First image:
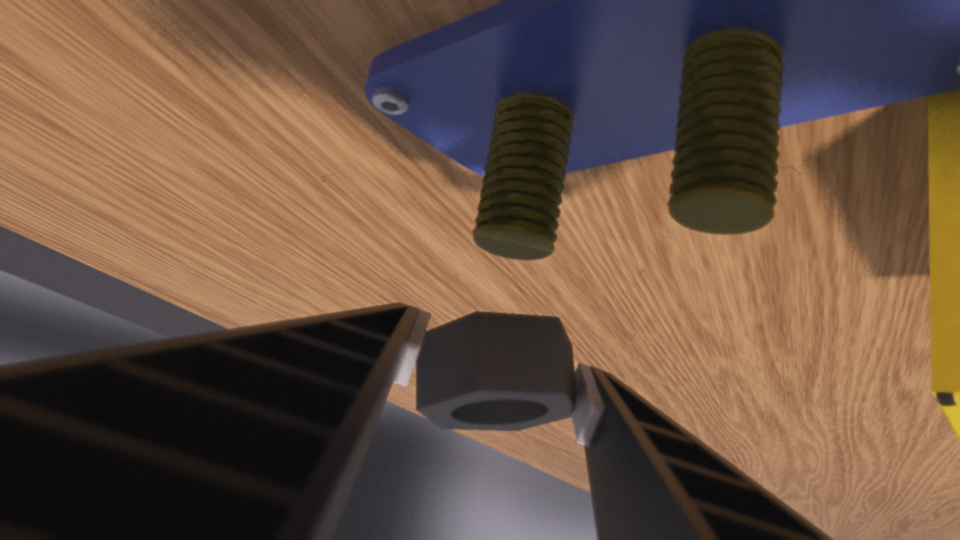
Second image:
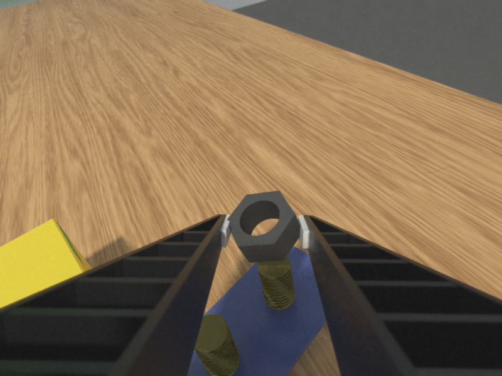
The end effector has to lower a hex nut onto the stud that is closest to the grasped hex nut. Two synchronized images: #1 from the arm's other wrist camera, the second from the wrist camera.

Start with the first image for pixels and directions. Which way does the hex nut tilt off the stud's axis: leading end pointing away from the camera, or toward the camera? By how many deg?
Away, 7 deg
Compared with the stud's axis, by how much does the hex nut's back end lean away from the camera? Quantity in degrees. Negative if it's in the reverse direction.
-7
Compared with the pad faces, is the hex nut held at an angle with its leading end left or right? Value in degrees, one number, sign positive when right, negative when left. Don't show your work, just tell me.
-18
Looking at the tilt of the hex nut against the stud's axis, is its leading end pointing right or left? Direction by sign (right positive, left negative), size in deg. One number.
-12
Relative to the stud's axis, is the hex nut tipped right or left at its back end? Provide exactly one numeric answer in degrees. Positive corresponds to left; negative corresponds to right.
-12
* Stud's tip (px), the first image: (513, 246)
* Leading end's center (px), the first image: (496, 338)
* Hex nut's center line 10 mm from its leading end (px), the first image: (499, 411)
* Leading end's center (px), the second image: (269, 235)
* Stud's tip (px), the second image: (273, 262)
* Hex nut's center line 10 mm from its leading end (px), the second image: (259, 217)
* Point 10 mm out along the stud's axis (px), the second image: (270, 244)
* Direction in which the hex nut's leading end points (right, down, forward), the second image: [0.33, 0.63, 0.71]
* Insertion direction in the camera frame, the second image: [0.14, 0.75, 0.64]
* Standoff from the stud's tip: 13.2 mm
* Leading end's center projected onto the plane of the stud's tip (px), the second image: (273, 260)
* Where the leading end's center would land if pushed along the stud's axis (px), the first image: (511, 248)
